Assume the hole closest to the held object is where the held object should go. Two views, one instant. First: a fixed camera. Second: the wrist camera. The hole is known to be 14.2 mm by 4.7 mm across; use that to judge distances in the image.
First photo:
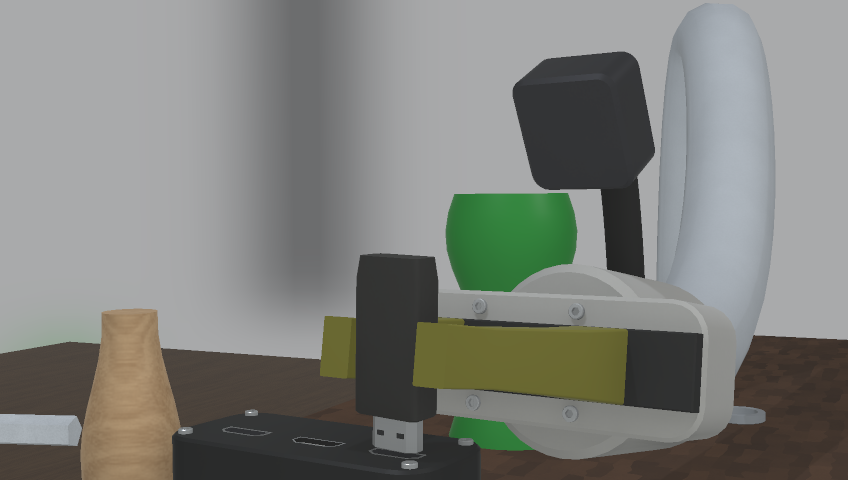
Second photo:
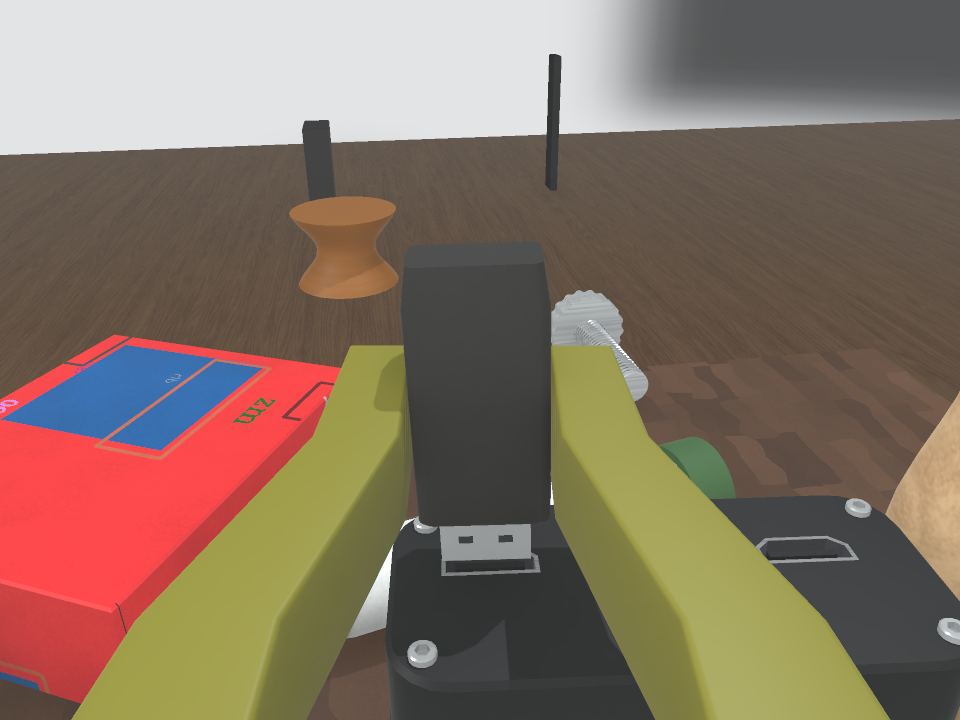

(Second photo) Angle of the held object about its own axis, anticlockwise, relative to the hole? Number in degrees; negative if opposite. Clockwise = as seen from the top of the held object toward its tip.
-2.7
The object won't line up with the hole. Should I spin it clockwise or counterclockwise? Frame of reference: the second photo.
Spin it 2.7° counterclockwise.
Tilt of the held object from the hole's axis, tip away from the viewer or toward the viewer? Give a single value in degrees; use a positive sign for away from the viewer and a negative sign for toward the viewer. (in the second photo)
-0.6
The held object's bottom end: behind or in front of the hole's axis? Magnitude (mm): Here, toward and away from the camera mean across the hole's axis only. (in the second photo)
behind, 1 mm
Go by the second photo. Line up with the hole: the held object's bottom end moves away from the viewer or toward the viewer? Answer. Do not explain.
toward
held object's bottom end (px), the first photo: (395, 448)
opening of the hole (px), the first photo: (395, 453)
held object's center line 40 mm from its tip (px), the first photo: (396, 294)
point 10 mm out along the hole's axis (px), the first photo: (394, 415)
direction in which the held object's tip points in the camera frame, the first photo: [-0.01, 1.00, 0.07]
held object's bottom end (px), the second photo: (486, 551)
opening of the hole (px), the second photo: (489, 561)
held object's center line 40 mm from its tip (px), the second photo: (476, 321)
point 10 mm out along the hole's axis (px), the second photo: (489, 510)
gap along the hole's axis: 1 mm
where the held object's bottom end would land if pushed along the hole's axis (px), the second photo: (486, 558)
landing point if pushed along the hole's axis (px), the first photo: (395, 454)
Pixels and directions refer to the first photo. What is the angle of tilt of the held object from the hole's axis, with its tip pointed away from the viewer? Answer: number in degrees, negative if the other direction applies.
1.5
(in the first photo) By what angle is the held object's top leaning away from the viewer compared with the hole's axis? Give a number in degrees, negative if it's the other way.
-1.5
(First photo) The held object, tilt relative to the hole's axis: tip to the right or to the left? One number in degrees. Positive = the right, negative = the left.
-1.0
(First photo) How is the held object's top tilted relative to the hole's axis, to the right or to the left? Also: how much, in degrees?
right, 1.0 degrees
